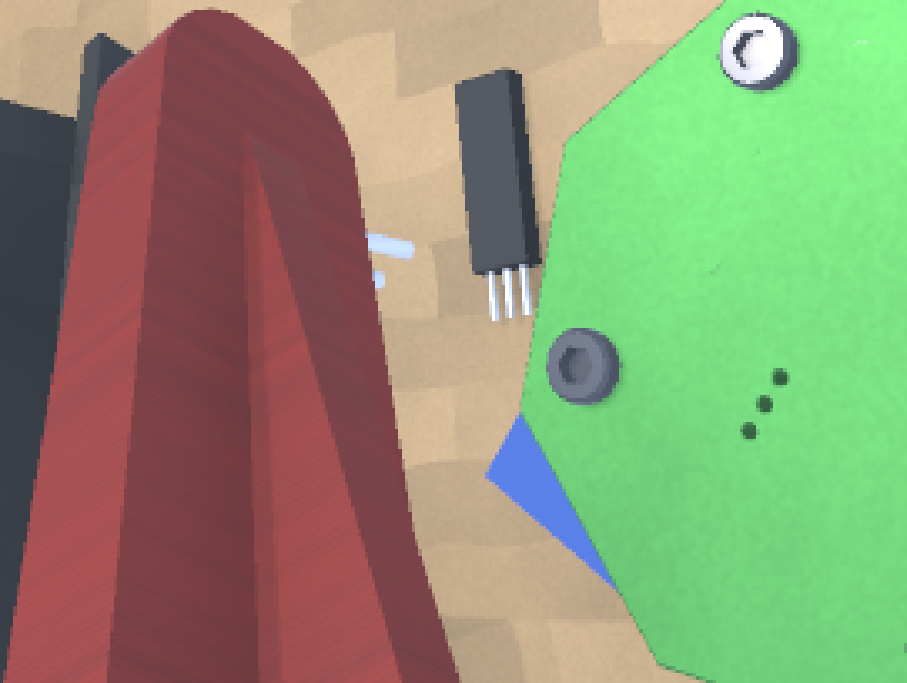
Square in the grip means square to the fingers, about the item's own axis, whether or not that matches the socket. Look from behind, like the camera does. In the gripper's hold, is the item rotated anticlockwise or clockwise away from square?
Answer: It's rotated anticlockwise by 12 degrees.
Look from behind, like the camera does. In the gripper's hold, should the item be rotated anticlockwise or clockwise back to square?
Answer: It should be rotated clockwise by 12 degrees.
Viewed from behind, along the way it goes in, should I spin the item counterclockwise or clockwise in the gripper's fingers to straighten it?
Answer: clockwise
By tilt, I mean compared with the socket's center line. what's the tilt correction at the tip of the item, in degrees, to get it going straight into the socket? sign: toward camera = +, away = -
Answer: -2°
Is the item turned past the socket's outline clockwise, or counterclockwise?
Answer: clockwise
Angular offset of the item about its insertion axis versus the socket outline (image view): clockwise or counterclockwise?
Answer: clockwise
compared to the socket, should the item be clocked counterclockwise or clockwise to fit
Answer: counterclockwise
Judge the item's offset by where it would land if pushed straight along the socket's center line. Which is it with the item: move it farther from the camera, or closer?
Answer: Move it farther from the camera, 2.7 mm.
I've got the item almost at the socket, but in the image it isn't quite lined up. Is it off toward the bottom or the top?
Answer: top
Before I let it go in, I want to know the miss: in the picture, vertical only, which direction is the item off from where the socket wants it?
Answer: Up
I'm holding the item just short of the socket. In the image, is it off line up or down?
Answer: up
